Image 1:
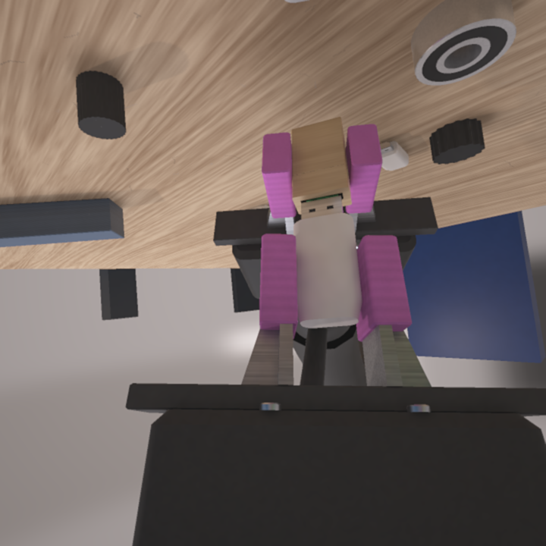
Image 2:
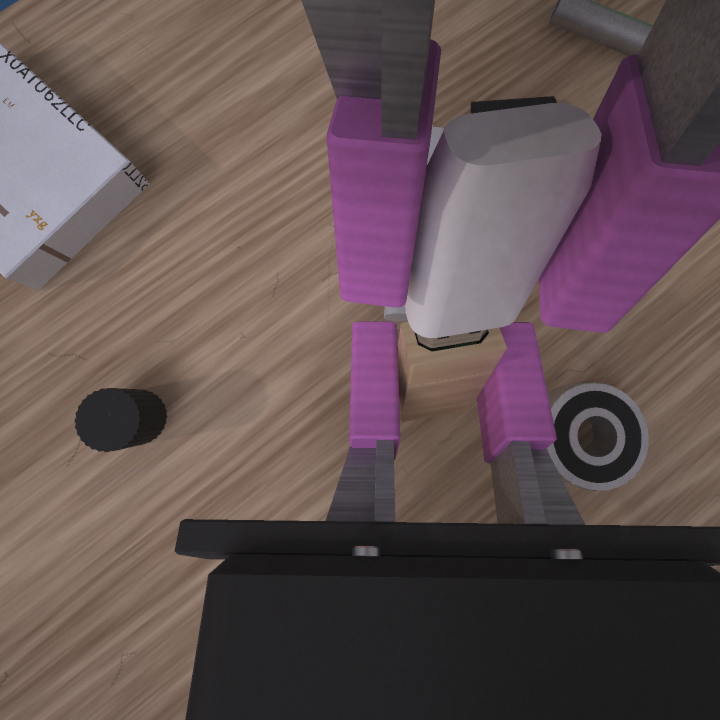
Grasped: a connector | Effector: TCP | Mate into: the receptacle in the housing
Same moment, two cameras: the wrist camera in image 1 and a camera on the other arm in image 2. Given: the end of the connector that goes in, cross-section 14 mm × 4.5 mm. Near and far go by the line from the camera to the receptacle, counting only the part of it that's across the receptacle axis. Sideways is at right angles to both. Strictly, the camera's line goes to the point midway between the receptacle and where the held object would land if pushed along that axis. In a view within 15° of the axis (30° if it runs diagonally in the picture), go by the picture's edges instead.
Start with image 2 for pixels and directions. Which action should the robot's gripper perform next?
It's lined up and straight, so slide it straight in.
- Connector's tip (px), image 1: (321, 202)
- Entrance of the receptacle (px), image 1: (322, 201)
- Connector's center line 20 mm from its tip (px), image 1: (324, 252)
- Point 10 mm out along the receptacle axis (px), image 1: (323, 225)
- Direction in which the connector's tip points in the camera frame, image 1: [0.02, -0.90, 0.43]
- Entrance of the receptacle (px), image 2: (452, 336)
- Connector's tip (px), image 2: (452, 335)
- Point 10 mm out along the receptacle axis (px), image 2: (462, 308)
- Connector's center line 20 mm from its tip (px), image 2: (474, 271)
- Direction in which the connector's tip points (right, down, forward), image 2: [0.02, 0.45, 0.89]
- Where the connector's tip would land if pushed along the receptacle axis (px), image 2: (451, 336)
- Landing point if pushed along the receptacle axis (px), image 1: (321, 201)
